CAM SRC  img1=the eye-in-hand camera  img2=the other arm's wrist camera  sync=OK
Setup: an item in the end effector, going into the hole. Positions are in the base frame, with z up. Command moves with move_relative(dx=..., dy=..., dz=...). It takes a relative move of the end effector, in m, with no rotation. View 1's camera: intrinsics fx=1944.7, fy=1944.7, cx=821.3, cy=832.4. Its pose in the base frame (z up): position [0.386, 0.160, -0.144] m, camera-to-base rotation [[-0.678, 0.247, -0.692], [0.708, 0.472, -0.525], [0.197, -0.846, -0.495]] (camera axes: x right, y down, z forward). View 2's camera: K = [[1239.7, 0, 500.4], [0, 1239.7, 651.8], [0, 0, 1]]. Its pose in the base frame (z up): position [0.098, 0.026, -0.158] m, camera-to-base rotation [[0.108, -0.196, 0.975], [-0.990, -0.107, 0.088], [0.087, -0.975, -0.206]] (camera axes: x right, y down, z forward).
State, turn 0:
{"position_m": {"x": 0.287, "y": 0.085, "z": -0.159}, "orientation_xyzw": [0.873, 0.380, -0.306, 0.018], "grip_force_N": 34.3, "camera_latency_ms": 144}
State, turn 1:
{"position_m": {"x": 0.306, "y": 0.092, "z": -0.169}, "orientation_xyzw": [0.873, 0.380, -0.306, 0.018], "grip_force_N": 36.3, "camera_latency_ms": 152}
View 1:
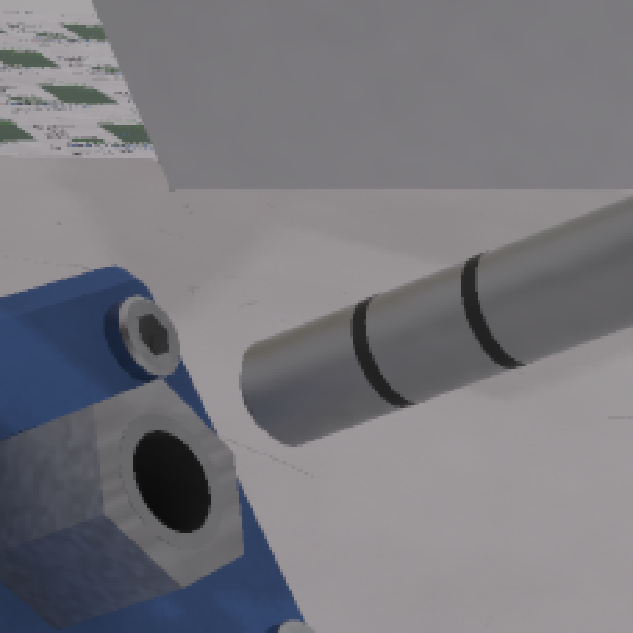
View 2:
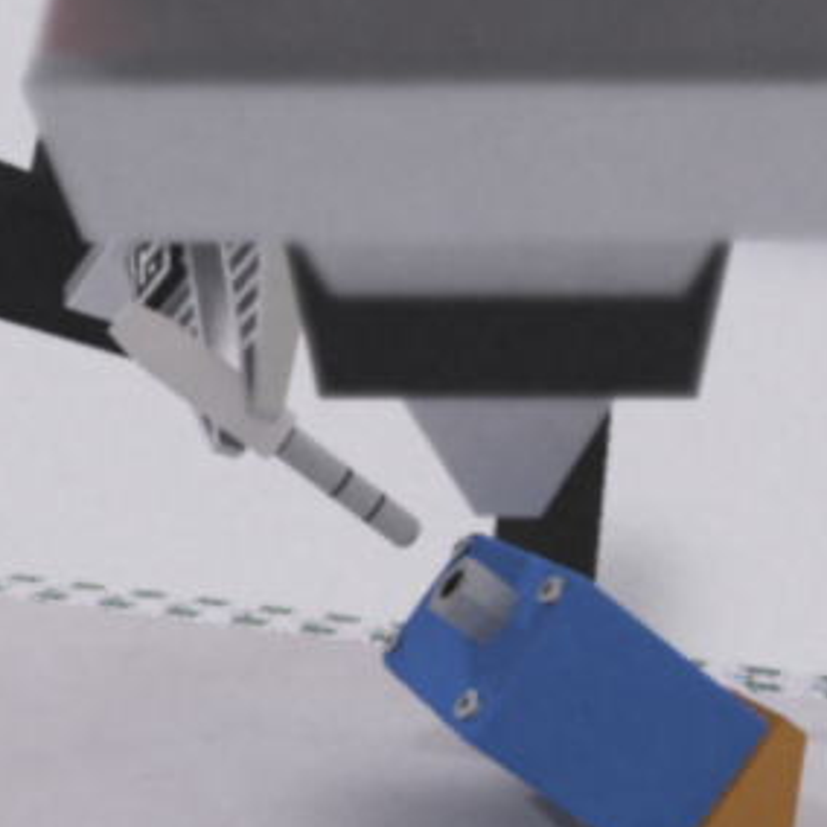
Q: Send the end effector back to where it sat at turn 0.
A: move_relative(dx=-0.019, dy=-0.007, dz=0.010)
